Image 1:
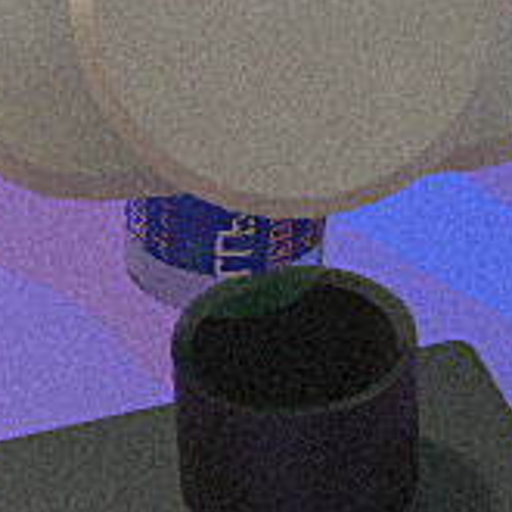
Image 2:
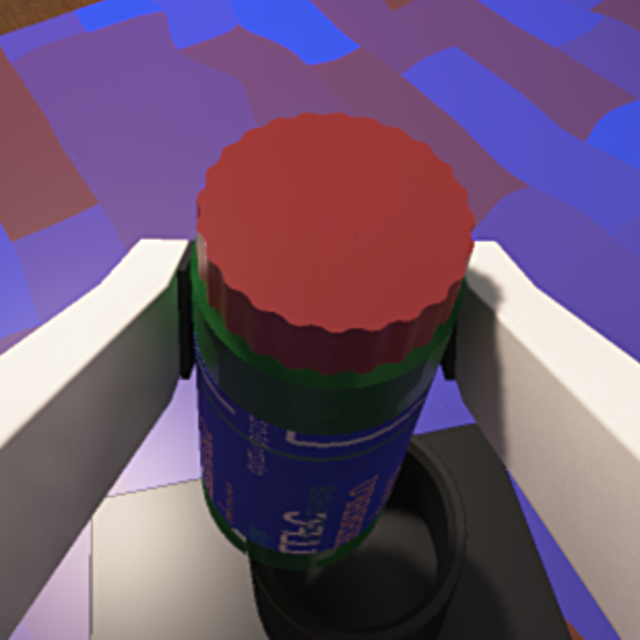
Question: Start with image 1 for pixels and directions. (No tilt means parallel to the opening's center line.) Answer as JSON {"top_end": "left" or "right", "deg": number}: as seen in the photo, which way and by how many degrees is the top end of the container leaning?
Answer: {"top_end": "right", "deg": 4.7}
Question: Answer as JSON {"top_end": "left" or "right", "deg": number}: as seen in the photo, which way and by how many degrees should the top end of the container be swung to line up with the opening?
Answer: {"top_end": "left", "deg": 4.7}
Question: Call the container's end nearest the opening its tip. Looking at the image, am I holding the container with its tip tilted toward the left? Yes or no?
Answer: Yes
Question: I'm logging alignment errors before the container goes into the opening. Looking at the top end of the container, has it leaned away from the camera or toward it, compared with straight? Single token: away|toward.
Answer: toward
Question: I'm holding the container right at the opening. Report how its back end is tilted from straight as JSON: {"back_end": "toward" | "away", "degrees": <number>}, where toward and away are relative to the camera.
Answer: {"back_end": "toward", "degrees": 1.9}
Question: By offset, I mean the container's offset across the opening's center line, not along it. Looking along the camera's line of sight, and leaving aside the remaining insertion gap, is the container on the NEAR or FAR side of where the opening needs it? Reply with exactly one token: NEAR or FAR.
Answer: FAR
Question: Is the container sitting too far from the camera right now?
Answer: Yes
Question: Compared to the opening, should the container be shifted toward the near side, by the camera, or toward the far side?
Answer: Toward the near side, 2.7 mm.
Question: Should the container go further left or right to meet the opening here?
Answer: right
